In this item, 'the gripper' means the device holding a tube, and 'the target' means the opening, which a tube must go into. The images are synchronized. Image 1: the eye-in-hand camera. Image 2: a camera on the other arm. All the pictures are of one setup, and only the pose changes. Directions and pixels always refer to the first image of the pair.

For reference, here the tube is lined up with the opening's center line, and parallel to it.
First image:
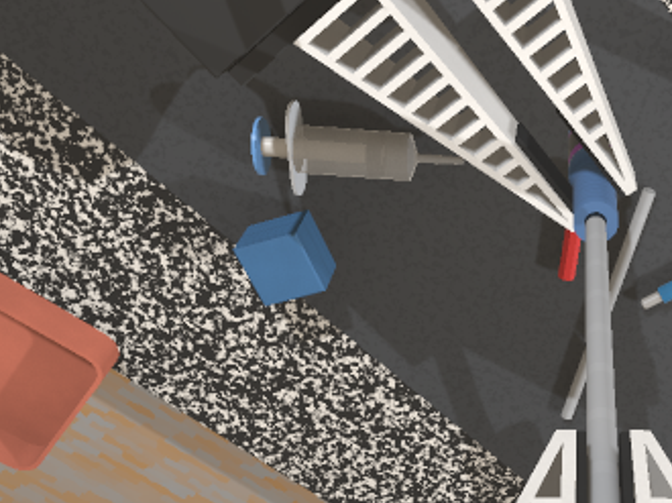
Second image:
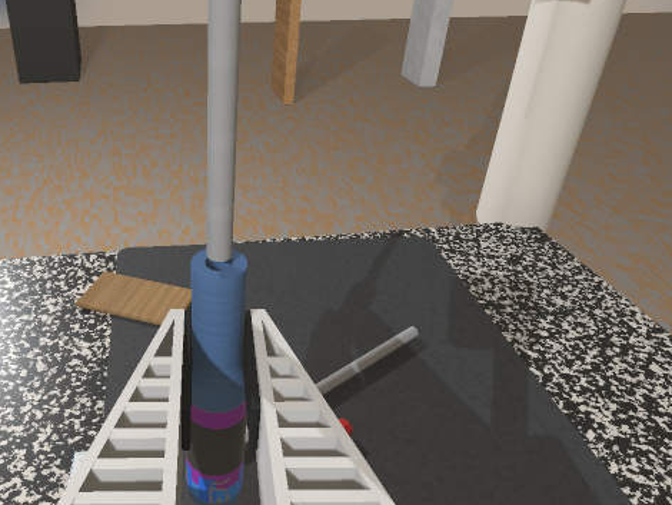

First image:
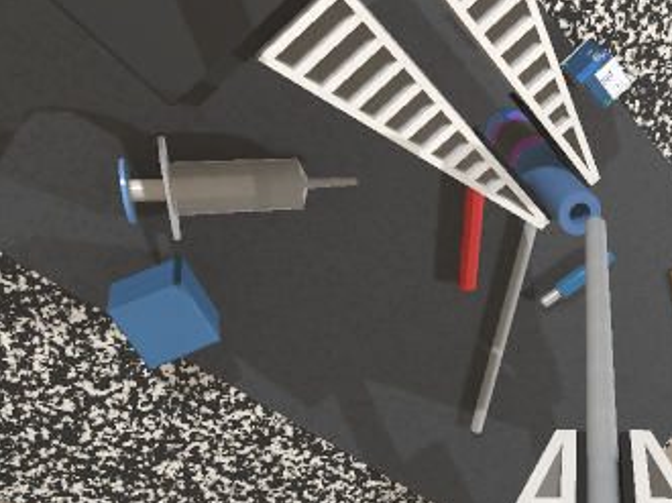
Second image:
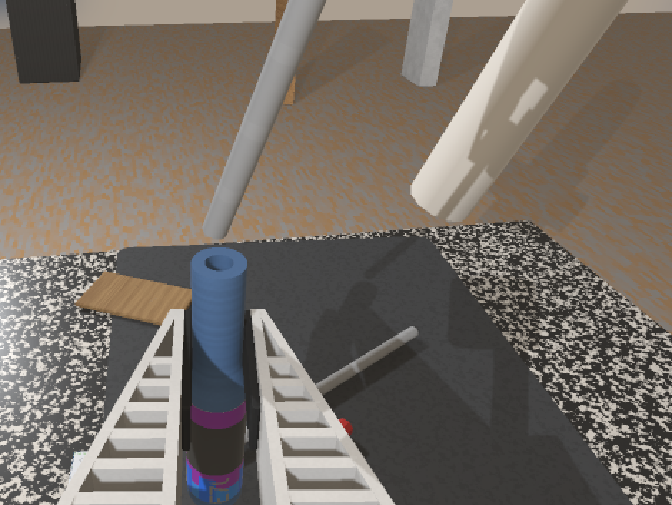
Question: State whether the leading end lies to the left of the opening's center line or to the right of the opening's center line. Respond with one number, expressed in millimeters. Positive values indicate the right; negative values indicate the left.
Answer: 2.4
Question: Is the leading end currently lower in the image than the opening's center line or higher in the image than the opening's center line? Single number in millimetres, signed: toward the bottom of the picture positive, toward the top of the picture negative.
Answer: 1.2

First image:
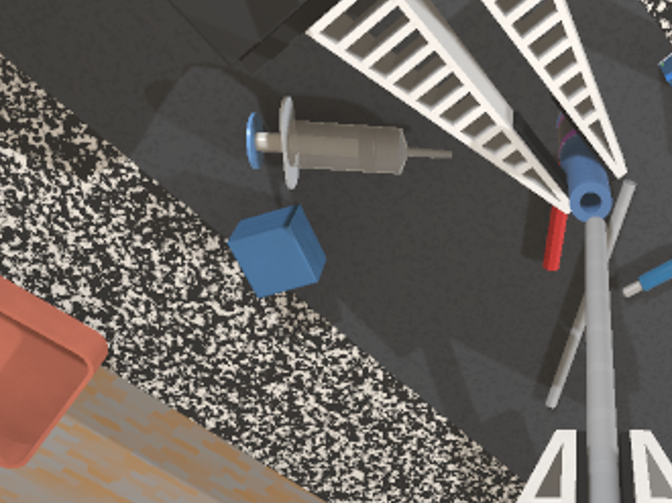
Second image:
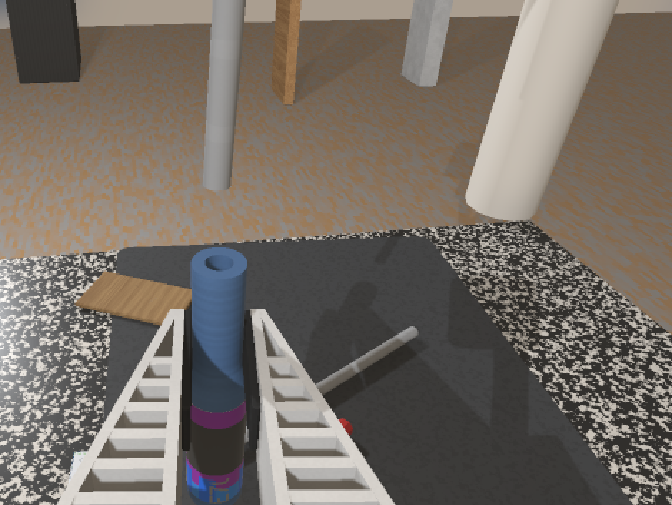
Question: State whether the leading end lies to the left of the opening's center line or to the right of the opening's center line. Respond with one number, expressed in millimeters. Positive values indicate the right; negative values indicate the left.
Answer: 0.5
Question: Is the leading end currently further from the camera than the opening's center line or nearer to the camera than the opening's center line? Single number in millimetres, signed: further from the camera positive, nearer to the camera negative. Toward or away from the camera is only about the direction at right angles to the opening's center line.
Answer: -1.1

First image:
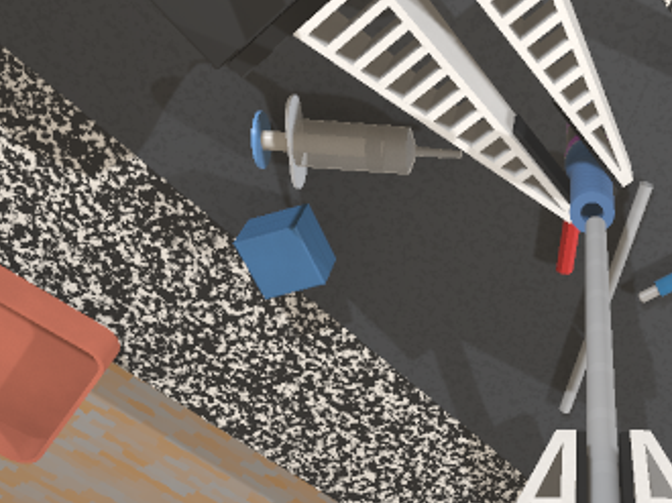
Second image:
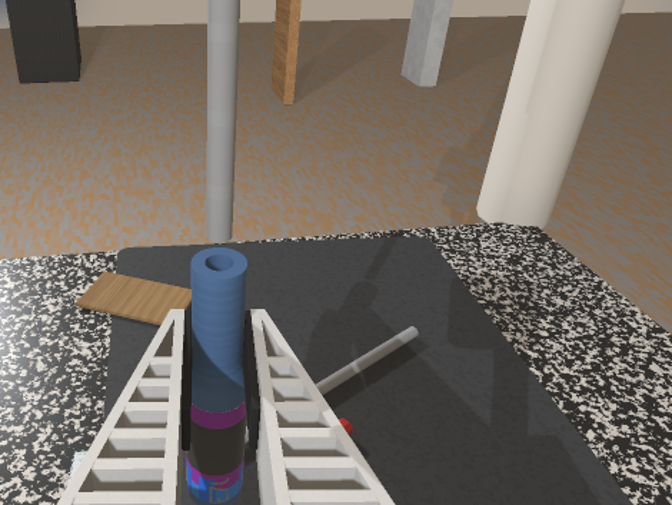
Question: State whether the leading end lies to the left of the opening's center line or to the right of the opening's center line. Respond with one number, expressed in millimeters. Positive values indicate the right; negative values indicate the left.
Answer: 1.0
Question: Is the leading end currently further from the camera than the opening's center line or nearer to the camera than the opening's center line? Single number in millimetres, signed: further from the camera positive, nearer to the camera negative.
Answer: 1.4

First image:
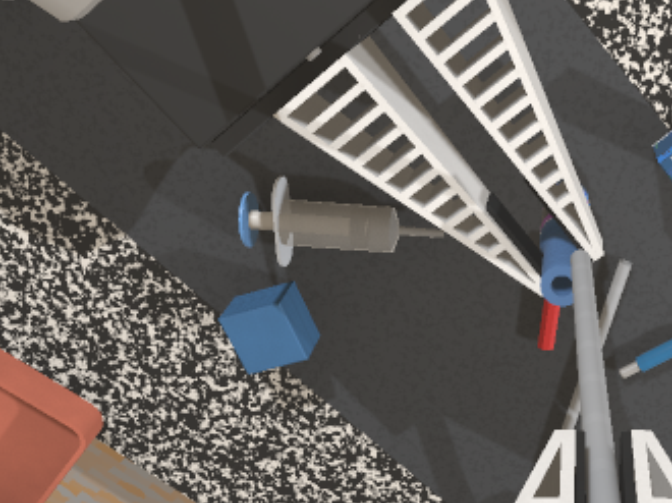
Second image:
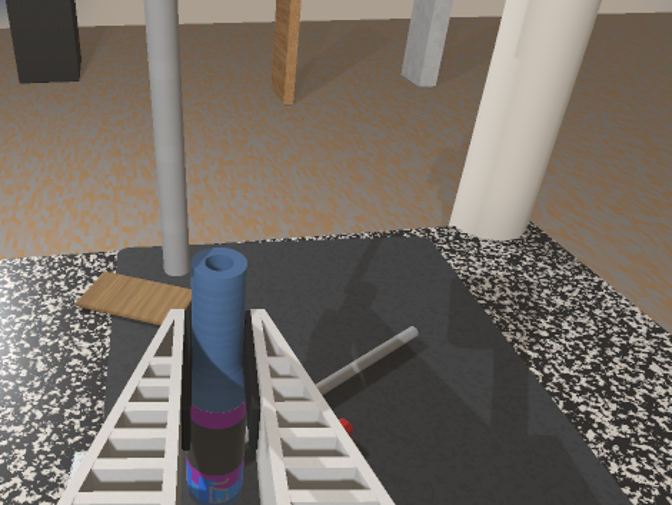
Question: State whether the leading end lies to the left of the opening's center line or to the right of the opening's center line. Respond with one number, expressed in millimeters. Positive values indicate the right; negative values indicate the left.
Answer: 5.6
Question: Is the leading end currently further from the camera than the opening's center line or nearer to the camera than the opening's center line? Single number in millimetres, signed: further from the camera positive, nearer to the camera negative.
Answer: -9.7
